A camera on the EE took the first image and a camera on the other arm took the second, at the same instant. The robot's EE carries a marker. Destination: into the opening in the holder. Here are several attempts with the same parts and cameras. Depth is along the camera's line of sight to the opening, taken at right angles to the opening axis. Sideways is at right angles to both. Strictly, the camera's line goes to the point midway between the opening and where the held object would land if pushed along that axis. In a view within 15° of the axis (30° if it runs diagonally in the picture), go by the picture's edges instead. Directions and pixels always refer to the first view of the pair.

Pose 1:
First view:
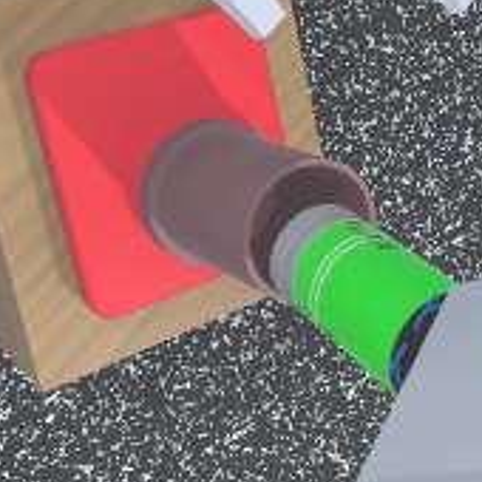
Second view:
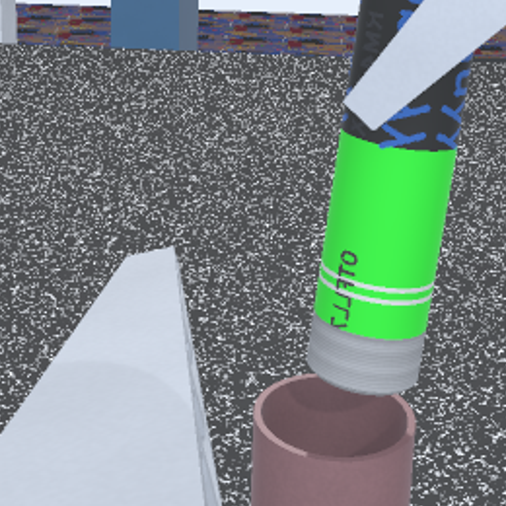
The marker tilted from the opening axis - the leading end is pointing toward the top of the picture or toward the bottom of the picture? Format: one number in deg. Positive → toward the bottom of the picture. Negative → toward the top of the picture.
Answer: -8

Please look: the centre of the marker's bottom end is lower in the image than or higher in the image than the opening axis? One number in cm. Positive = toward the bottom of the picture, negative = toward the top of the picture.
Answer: 0.31
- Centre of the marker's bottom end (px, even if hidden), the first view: (316, 253)

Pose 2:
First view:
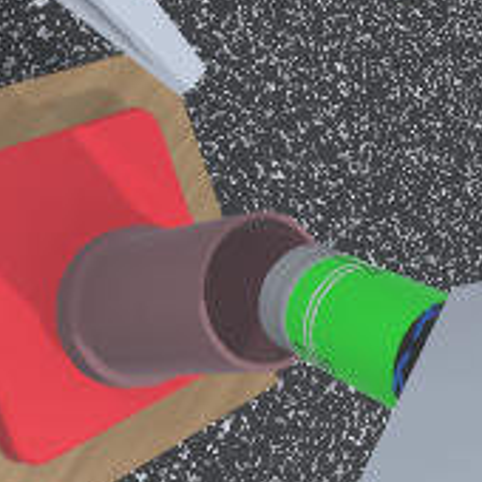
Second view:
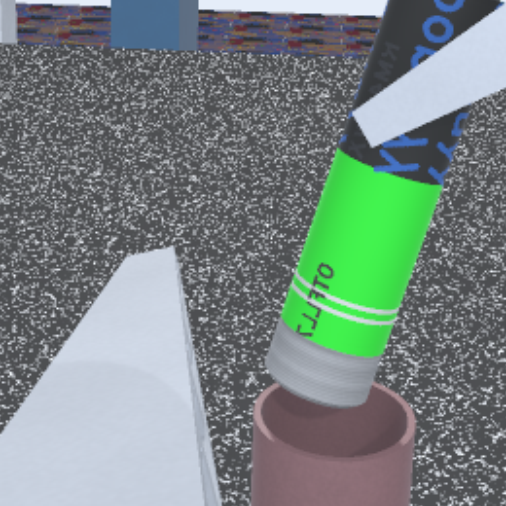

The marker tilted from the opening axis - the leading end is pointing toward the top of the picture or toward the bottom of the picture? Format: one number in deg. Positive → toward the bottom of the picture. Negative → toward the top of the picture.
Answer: -17

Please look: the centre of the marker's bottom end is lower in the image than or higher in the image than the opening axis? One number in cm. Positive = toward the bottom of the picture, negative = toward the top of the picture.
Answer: 0.17

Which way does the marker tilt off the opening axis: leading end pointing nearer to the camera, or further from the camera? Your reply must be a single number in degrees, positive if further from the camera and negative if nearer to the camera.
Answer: 7
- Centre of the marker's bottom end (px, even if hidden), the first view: (304, 295)

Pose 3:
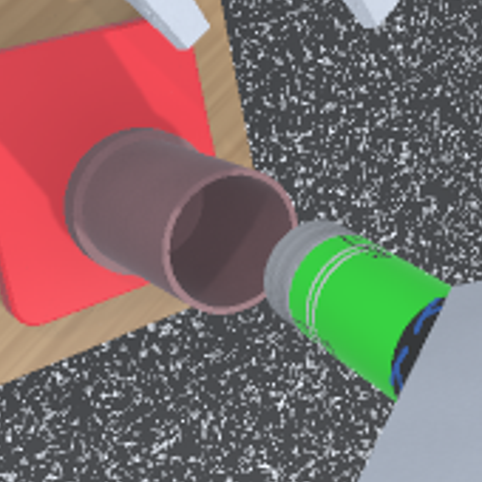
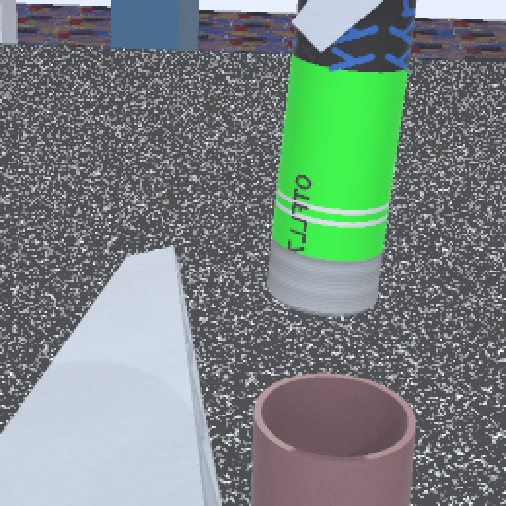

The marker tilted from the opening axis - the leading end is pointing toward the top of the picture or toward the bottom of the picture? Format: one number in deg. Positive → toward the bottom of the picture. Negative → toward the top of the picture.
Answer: -5
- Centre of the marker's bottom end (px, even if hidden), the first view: (309, 269)

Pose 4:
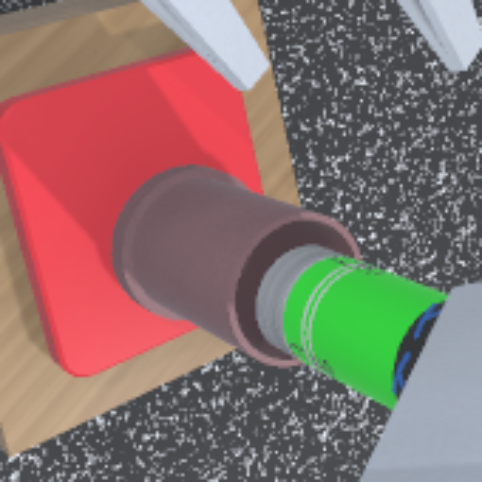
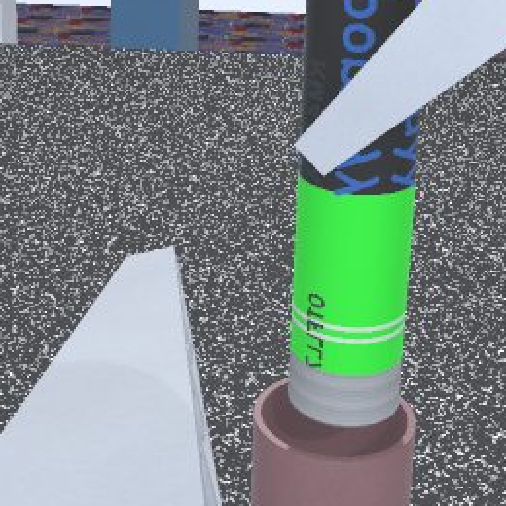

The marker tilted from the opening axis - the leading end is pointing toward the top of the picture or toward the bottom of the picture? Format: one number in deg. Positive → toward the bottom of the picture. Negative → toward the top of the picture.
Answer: 0

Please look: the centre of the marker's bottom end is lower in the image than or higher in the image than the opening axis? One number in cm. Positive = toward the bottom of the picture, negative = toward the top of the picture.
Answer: 0.10

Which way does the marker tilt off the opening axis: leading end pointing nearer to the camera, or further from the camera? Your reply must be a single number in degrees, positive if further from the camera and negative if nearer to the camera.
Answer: 0
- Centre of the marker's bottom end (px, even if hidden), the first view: (301, 297)

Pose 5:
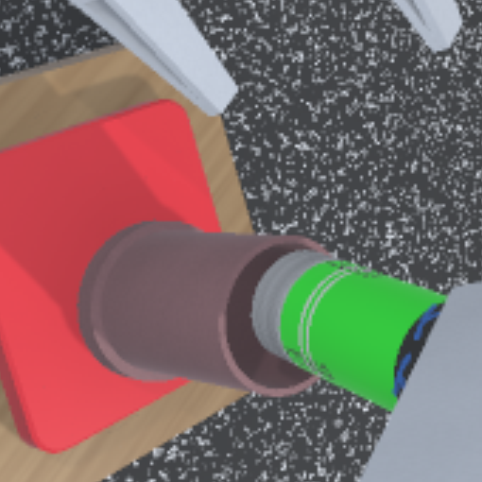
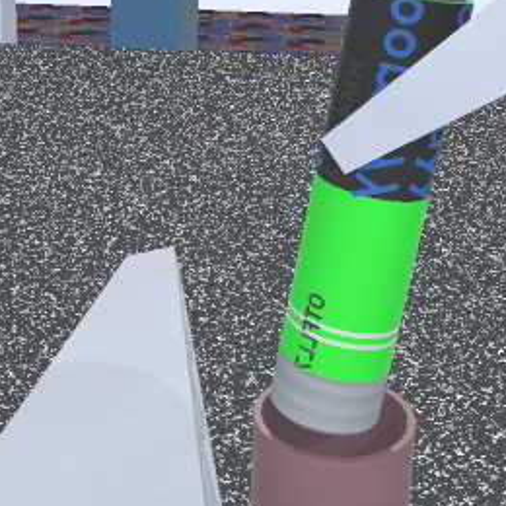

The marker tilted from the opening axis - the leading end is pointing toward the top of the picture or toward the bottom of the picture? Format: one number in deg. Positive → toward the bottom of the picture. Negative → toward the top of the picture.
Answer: -9

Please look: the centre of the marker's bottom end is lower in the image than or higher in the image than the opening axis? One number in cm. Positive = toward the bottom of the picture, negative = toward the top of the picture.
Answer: -0.23

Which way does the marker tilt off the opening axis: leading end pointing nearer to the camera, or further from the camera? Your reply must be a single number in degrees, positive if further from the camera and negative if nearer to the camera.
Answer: 3
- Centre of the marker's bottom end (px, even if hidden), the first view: (296, 302)
